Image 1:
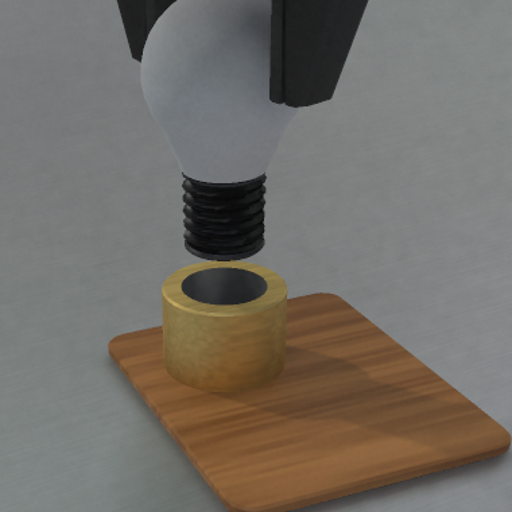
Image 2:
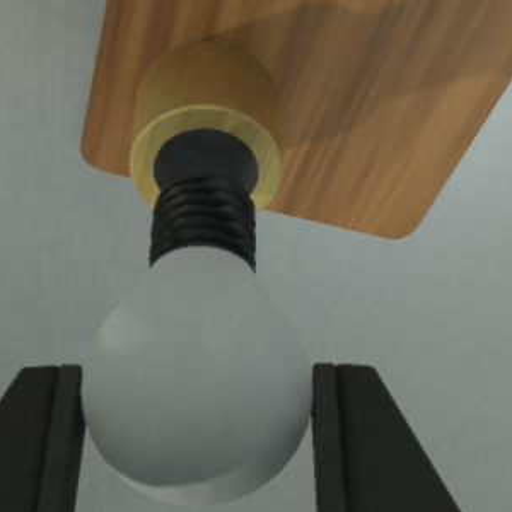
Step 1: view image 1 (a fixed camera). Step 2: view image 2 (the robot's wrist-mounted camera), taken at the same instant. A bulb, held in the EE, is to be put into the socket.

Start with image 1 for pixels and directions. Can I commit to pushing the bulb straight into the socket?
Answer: Yes. It's lined up and straight, so guide it straight in.
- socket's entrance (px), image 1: (224, 285)
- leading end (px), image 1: (224, 245)
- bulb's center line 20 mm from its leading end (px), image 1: (224, 132)
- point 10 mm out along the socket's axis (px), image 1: (224, 232)
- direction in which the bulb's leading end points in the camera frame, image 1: [0.06, 0.88, 0.47]
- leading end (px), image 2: (204, 210)
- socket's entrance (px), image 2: (206, 173)
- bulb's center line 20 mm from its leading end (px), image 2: (200, 323)
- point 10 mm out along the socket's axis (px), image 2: (204, 222)
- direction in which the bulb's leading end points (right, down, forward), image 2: [0.00, -0.82, 0.57]
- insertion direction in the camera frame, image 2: [0.00, -0.82, 0.58]
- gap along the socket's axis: 7.6 mm
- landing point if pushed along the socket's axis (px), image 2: (206, 173)
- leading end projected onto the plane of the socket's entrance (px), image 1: (223, 285)
